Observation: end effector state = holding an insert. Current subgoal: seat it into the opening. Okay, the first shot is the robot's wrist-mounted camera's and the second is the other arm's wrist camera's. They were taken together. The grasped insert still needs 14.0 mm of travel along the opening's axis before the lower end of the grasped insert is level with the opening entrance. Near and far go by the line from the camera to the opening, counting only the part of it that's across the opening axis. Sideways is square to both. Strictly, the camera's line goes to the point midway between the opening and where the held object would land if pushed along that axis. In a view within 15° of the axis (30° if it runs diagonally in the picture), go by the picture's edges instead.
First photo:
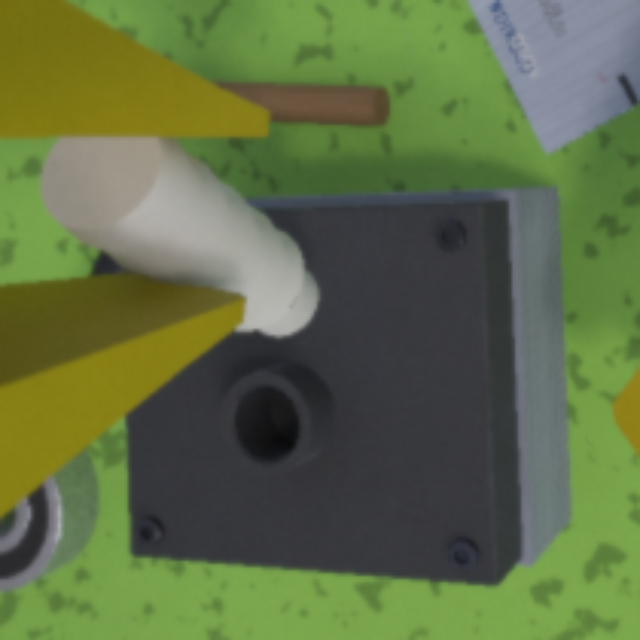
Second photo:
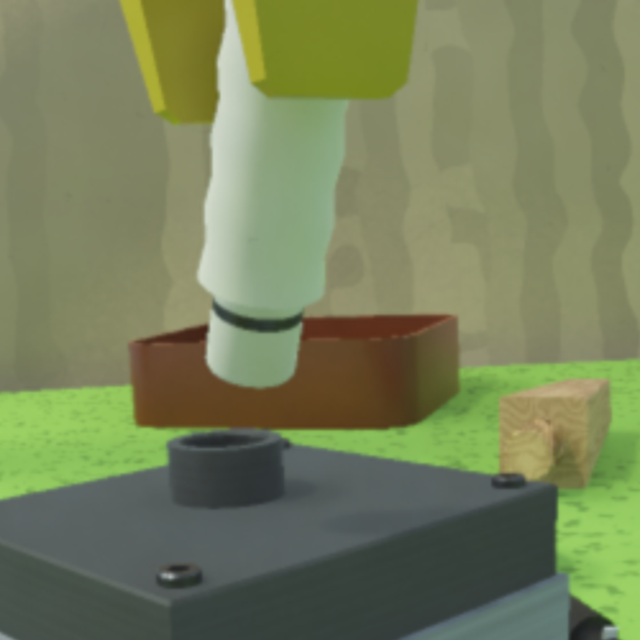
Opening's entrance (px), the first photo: (265, 424)
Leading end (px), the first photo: (284, 301)
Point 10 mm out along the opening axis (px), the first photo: (232, 438)
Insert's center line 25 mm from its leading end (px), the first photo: (212, 249)
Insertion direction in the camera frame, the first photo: [0.30, 0.00, 0.95]
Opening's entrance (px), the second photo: (224, 439)
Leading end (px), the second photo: (250, 366)
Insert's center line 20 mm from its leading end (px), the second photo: (268, 222)
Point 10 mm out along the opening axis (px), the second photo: (220, 374)
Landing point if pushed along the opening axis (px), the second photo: (256, 471)
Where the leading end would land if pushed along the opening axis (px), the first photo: (327, 290)

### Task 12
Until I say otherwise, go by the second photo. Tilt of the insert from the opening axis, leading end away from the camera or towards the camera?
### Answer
Away

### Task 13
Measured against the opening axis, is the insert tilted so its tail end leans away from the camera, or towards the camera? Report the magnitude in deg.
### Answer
22.5 degrees towards

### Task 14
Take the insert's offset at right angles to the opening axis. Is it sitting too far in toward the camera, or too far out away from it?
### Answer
Too far in toward the camera

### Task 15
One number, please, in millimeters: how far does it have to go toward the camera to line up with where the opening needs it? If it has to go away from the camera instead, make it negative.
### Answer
-26.1 mm

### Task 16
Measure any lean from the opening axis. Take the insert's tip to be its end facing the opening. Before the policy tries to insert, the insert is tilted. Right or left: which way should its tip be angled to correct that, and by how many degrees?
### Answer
Right, 9.4 degrees

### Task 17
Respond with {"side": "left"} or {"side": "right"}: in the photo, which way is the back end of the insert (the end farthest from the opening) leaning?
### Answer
{"side": "right"}
